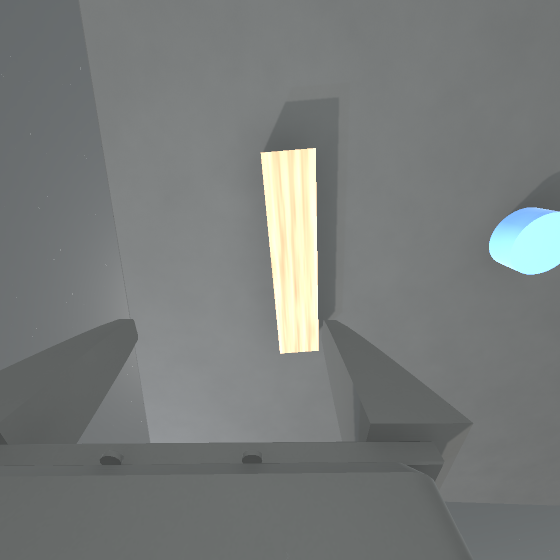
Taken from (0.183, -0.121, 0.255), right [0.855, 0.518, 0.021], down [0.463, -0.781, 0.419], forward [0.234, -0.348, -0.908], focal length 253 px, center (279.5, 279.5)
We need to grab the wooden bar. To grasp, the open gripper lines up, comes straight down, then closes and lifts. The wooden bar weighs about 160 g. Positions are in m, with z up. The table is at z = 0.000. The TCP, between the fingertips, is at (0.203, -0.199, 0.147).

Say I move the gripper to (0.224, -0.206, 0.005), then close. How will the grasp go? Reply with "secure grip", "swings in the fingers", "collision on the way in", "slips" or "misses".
collision on the way in

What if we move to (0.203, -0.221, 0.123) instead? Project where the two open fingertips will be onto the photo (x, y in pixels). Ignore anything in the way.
(144, 330) and (296, 330)

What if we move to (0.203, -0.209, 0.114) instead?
(157, 308) and (305, 309)

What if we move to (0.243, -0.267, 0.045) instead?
(204, 333) and (298, 333)

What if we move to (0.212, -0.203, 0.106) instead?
(178, 300) and (319, 301)

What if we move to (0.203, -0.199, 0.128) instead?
(152, 308) and (316, 310)

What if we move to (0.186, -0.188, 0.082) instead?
(162, 252) and (295, 254)

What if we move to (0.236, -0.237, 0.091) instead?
(196, 337) and (316, 337)

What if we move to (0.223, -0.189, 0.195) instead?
(132, 415) and (408, 414)
